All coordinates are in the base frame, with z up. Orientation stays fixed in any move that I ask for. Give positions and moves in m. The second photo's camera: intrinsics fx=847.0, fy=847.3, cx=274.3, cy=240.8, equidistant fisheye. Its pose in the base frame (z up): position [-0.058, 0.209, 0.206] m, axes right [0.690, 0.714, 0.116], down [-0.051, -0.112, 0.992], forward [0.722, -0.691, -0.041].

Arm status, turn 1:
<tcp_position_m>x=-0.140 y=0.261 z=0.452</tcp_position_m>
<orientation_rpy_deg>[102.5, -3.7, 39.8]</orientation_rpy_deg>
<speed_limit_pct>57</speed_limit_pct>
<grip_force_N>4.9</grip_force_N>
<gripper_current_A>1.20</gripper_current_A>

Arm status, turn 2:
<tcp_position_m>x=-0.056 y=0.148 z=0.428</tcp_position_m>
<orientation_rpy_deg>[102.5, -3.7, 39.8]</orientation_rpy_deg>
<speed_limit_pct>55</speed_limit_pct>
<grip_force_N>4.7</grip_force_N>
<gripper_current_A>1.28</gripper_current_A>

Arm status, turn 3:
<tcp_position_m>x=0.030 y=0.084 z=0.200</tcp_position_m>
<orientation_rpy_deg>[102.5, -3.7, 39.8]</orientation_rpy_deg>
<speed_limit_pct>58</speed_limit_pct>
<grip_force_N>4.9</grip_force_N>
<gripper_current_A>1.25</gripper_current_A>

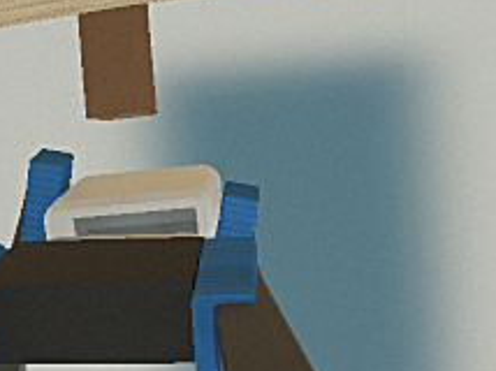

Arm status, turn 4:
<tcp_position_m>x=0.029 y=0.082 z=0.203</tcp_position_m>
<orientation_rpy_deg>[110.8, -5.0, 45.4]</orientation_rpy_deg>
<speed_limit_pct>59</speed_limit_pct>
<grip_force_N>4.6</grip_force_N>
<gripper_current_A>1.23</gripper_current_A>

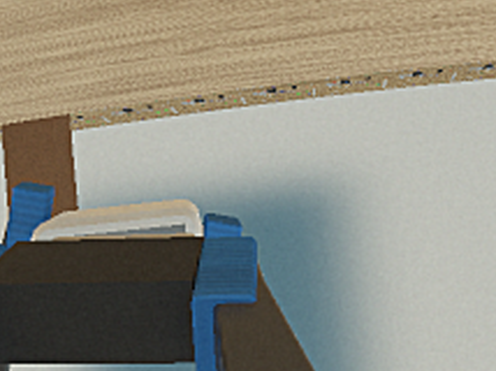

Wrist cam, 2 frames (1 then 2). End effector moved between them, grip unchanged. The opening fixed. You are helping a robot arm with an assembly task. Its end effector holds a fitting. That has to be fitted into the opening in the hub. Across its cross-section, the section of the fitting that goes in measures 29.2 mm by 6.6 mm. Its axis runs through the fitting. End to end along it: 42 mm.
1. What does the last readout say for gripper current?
1.23 A

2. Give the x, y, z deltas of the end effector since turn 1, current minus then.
x=0.169 y=-0.179 z=-0.249

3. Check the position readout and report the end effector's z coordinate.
0.203 m
